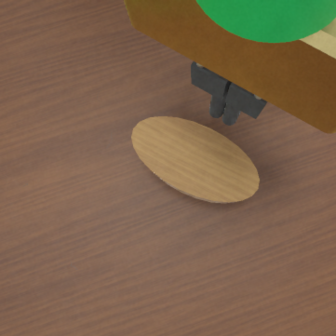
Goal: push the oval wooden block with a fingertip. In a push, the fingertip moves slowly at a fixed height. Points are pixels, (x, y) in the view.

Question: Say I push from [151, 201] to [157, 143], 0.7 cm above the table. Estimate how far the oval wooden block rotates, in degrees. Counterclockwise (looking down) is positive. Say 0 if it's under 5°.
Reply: -31
